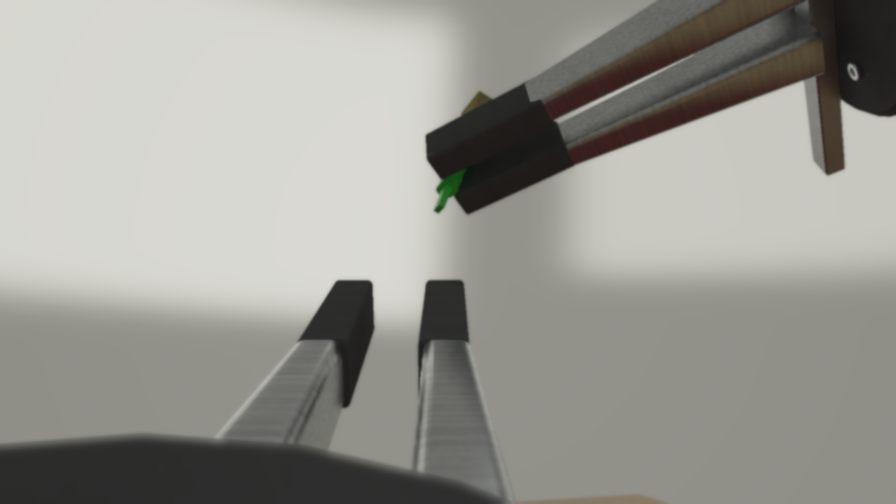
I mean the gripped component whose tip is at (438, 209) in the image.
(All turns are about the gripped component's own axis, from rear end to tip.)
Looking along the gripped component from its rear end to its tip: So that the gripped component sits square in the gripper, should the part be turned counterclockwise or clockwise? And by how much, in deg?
Counterclockwise, 31.6°

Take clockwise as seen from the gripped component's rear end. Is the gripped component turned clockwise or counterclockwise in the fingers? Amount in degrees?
Clockwise, 31.6°

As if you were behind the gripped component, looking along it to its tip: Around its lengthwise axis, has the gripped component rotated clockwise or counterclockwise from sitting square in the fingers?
Clockwise

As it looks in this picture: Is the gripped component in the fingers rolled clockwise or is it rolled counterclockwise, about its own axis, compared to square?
Counterclockwise
